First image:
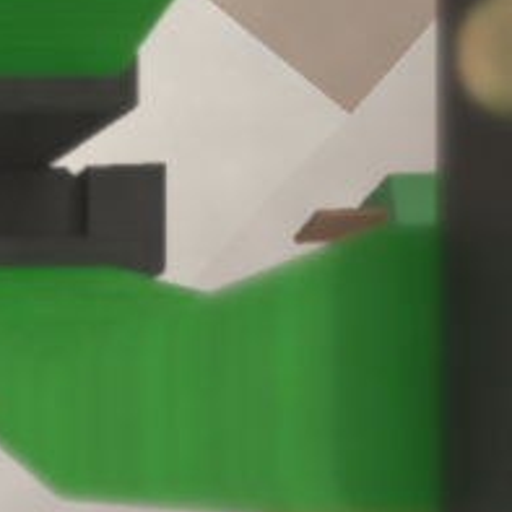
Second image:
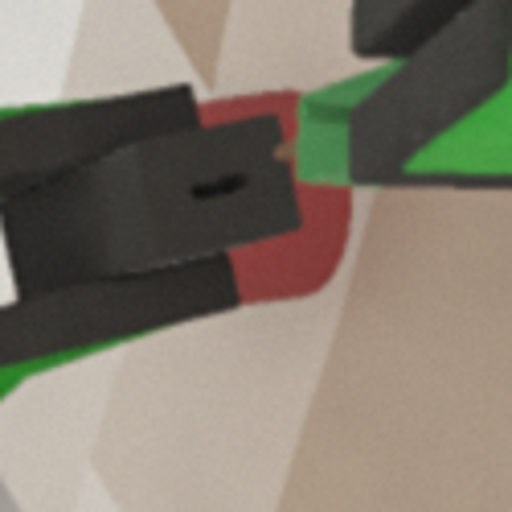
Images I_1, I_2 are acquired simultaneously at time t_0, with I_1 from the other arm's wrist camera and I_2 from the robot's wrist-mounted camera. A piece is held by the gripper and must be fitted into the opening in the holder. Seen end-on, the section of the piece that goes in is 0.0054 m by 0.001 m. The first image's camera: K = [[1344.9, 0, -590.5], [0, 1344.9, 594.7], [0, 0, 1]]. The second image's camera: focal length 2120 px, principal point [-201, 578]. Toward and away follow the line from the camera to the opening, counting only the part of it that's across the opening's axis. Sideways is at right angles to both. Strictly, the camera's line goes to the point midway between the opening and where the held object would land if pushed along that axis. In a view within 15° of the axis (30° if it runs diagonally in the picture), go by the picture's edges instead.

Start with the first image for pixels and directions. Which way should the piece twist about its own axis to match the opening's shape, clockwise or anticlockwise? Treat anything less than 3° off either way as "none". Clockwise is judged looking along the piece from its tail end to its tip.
anticlockwise

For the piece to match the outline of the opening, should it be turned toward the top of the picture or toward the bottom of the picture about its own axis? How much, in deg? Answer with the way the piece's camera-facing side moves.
down, 16°

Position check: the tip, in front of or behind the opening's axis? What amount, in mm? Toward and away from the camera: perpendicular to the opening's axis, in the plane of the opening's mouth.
in front, 1.3 mm
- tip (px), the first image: [306, 226]
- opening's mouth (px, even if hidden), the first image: [134, 236]
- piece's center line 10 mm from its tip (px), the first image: [415, 223]
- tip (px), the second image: [301, 155]
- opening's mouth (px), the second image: [219, 186]
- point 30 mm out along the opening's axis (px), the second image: [416, 118]
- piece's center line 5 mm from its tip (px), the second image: [333, 144]
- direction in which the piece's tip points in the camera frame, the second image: [-0.29, -0.02, 0.96]
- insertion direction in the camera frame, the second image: [-0.32, 0.00, 0.95]
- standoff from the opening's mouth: 15.8 mm
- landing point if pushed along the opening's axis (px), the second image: [206, 188]
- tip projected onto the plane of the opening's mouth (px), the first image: [139, 232]
